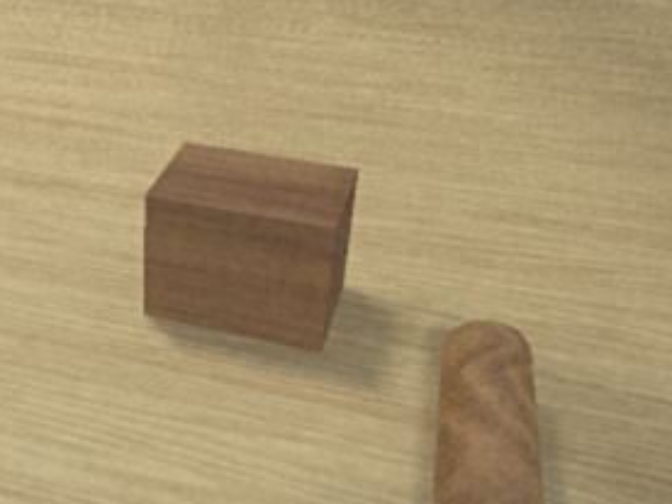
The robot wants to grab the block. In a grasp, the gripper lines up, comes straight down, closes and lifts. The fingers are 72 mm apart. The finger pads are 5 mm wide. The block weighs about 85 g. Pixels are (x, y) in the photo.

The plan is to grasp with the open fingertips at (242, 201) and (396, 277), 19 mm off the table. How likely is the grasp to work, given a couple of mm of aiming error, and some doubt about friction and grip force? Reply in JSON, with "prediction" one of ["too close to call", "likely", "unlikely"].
{"prediction": "unlikely"}
